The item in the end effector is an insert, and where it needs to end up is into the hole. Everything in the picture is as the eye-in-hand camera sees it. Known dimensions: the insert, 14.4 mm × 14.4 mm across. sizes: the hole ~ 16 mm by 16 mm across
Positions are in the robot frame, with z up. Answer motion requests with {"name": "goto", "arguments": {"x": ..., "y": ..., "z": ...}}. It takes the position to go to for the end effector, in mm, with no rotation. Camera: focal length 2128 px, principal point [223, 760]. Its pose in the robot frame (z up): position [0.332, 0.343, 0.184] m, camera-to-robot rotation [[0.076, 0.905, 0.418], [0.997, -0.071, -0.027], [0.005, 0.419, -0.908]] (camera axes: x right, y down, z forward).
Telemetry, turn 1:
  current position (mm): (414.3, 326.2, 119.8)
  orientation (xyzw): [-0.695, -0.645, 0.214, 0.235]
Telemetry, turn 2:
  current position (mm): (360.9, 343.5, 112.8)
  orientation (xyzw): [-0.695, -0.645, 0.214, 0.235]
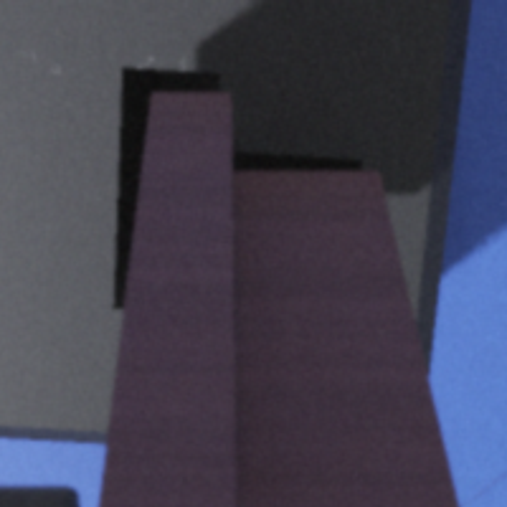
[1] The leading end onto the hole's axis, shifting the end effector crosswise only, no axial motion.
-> {"name": "goto", "arguments": {"x": 361.5, "y": 341.7, "z": 112.7}}
